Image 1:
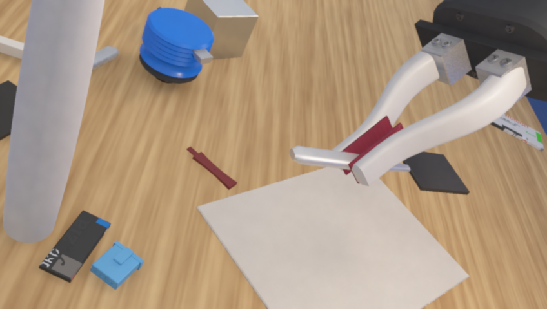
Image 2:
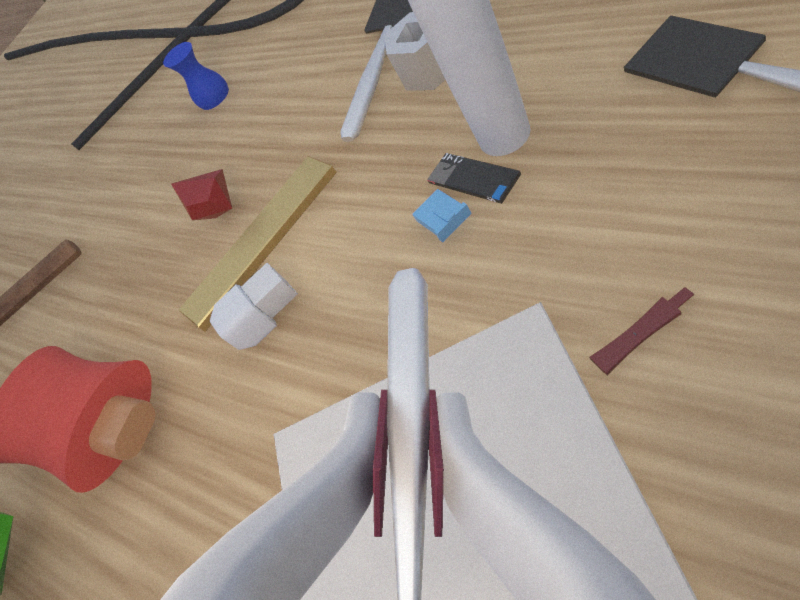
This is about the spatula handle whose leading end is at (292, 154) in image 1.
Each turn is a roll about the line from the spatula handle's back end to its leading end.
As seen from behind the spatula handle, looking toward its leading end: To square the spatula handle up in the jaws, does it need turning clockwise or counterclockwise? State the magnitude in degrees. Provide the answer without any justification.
clockwise, 24 degrees
